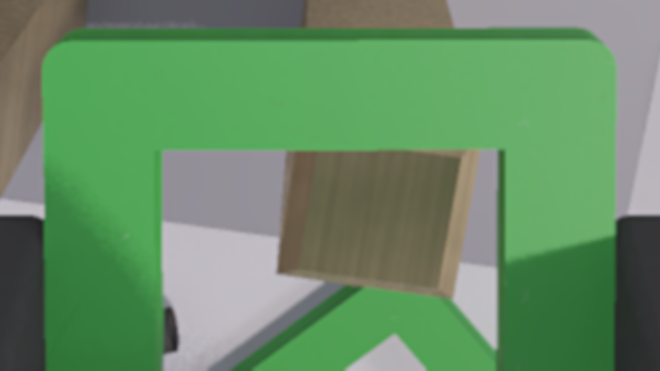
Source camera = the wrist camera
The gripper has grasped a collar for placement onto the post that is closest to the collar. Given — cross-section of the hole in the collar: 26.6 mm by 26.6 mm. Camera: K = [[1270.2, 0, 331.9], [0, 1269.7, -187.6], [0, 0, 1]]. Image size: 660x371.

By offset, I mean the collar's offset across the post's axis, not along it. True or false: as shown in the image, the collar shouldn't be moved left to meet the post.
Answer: True
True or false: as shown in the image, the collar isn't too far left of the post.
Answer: False
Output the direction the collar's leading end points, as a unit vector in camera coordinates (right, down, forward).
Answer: [-0.01, -0.05, 1.00]
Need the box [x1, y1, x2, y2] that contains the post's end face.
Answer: [298, 137, 461, 288]
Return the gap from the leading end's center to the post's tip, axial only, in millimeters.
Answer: 18.7
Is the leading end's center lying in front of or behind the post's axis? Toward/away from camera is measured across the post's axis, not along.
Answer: in front
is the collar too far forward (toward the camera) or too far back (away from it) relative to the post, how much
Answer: too far forward, 2.9 mm
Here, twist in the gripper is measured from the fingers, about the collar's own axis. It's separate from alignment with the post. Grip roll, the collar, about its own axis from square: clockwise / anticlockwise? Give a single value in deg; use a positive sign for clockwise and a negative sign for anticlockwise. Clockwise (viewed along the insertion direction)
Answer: 0
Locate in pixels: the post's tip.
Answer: (379, 214)
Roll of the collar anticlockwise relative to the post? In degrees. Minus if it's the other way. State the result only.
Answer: 9
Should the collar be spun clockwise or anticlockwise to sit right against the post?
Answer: clockwise
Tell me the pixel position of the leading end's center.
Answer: (329, 295)
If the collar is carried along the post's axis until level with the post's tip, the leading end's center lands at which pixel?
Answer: (330, 187)
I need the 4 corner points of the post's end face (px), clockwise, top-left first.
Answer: (319, 137), (461, 157), (438, 288), (298, 269)
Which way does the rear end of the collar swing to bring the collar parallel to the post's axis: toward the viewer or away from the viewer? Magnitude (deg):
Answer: 7° away
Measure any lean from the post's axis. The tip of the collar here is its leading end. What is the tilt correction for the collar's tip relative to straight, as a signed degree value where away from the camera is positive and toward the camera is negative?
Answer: -7°
